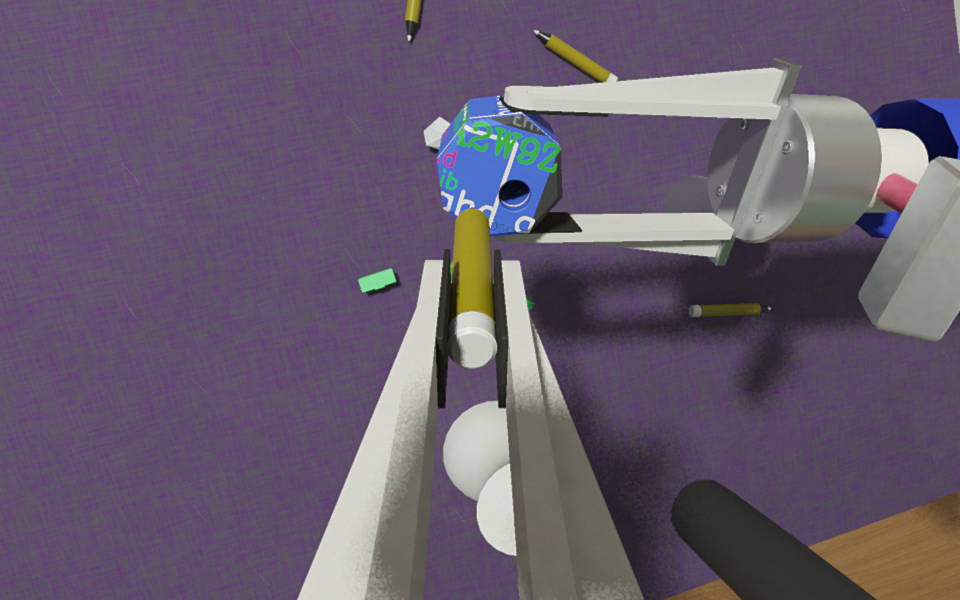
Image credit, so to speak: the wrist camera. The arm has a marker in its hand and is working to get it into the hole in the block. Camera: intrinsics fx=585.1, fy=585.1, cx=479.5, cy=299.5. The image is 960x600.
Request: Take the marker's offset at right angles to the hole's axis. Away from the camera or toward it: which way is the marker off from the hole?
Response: toward

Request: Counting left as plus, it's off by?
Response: 16 mm
